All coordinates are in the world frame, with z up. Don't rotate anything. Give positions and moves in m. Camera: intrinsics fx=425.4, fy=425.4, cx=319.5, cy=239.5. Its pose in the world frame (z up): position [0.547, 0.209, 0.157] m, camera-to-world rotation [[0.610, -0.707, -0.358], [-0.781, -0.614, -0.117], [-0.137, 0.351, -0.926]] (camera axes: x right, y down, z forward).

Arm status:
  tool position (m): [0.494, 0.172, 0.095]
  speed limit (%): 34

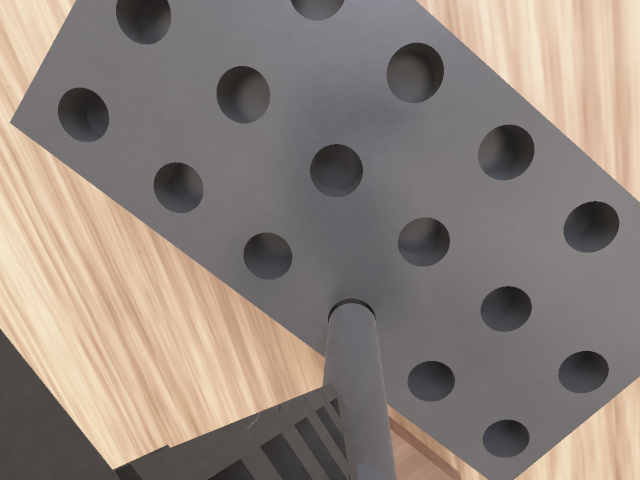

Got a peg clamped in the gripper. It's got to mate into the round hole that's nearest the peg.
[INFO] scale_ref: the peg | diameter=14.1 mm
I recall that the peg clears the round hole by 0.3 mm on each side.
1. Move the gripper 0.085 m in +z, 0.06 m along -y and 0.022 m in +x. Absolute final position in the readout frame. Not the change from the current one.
[0.516, 0.112, 0.180]
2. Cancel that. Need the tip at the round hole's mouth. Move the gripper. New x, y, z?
[0.494, 0.172, 0.094]
